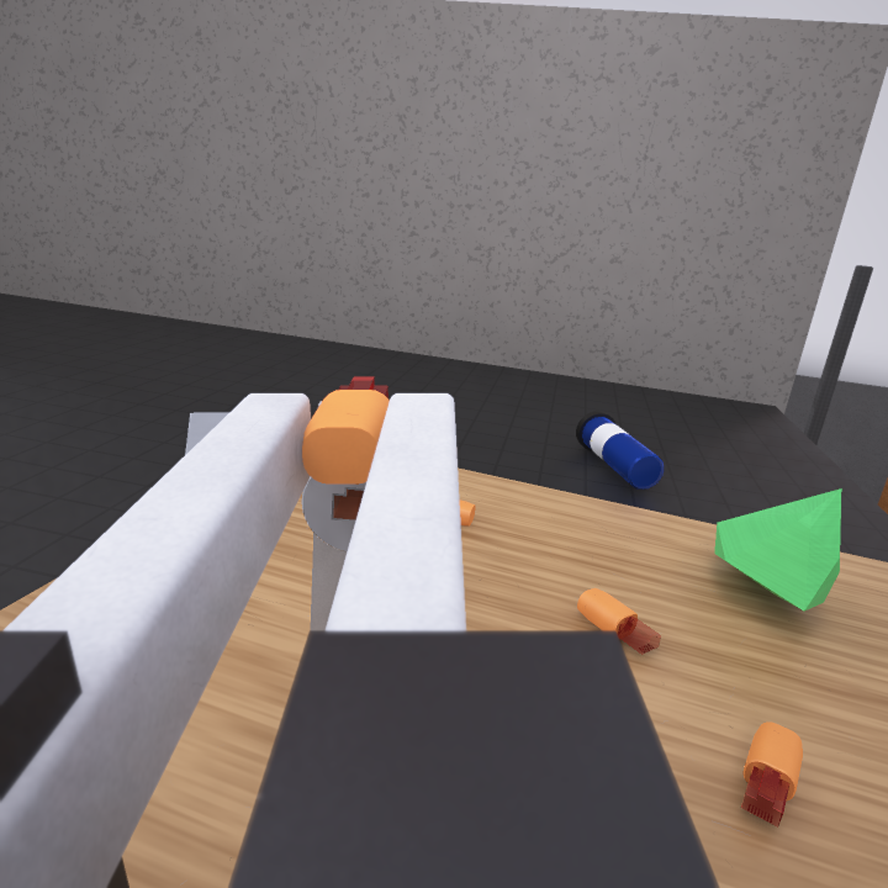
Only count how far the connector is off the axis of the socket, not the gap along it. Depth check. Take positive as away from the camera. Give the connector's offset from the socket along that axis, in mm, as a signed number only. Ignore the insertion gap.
-34.6
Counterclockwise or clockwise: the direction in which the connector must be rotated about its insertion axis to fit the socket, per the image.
clockwise
